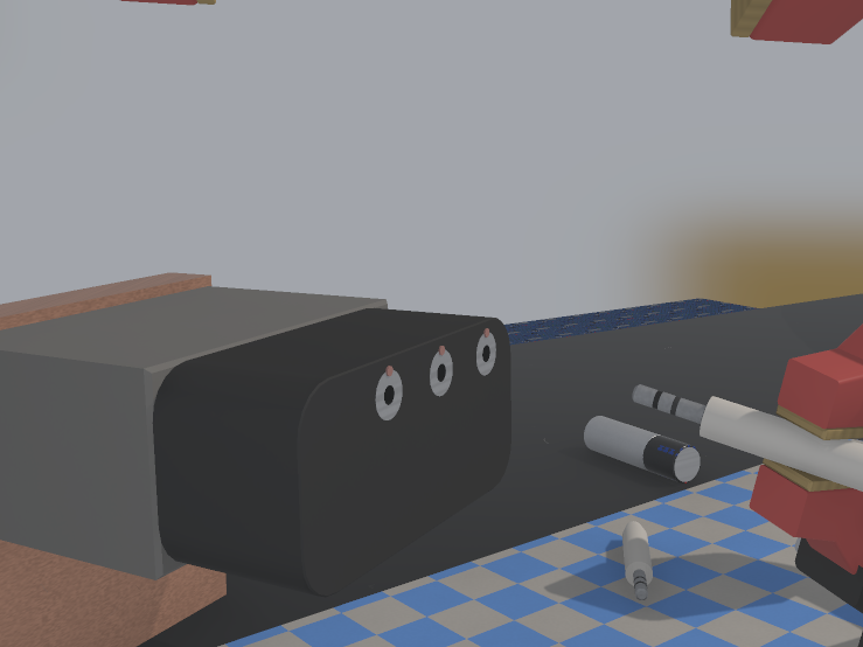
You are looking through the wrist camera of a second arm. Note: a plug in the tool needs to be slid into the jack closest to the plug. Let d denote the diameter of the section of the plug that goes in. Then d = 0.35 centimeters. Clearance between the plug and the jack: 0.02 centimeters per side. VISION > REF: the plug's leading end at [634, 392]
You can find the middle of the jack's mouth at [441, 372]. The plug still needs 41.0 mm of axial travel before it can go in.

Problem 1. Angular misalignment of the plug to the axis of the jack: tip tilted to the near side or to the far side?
near side
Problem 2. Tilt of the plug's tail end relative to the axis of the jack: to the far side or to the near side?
far side
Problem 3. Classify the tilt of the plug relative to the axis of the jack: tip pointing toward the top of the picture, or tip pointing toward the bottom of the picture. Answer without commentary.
up
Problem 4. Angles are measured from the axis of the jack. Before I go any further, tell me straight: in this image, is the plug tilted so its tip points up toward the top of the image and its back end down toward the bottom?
Yes
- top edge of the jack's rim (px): [442, 363]
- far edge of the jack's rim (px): [445, 373]
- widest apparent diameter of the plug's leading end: 13 px
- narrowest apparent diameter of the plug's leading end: 3 px
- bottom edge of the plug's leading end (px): [632, 398]
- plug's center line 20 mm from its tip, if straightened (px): [742, 403]
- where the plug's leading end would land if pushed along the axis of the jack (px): [444, 371]
